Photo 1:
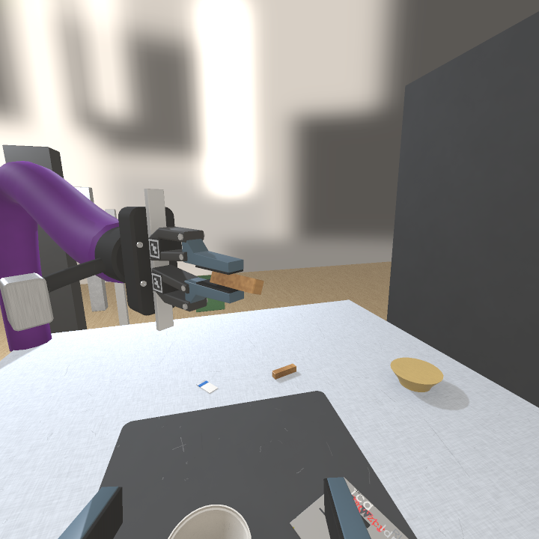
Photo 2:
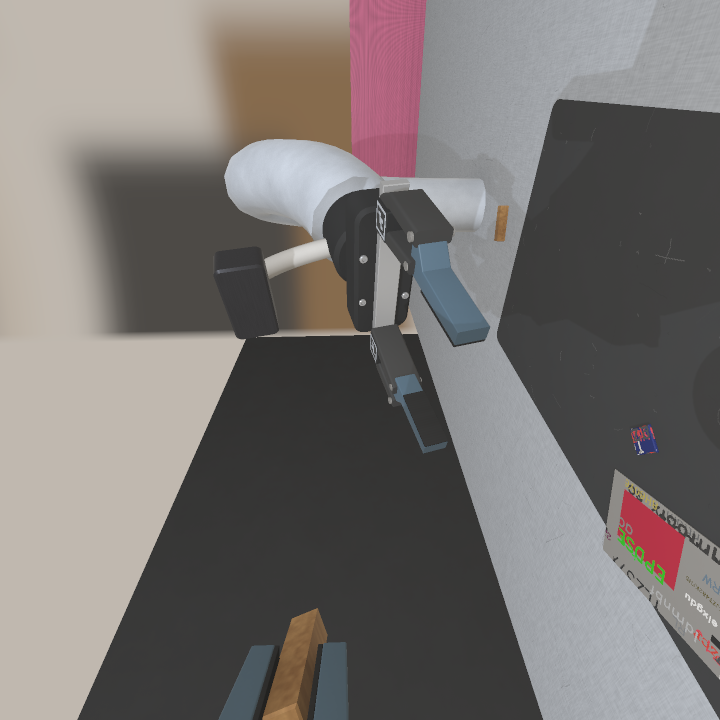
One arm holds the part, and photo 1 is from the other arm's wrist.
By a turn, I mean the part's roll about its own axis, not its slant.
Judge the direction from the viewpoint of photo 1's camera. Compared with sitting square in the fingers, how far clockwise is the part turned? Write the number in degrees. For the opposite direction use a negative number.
19.9

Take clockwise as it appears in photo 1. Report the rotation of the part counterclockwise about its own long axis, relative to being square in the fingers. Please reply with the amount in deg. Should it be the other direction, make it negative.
-19.9

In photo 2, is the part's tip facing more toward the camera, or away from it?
Away

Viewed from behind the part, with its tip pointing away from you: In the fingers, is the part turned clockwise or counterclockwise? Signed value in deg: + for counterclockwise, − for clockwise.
19.9

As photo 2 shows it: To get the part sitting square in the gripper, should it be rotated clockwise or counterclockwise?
Clockwise
